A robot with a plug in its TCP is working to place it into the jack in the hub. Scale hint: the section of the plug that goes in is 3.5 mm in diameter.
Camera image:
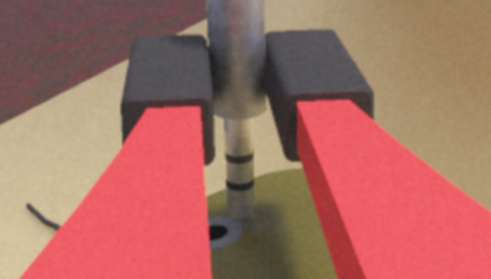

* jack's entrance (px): (213,232)
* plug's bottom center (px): (240,216)
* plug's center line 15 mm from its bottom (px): (237,100)
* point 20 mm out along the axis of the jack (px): (188,79)
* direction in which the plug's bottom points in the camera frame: [0.03, 0.99, 0.16]
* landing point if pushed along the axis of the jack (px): (242,227)
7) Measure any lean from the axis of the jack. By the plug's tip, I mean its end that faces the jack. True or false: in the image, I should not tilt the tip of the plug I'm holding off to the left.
True
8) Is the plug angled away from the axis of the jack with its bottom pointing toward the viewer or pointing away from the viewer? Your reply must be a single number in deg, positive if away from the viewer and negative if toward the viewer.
1
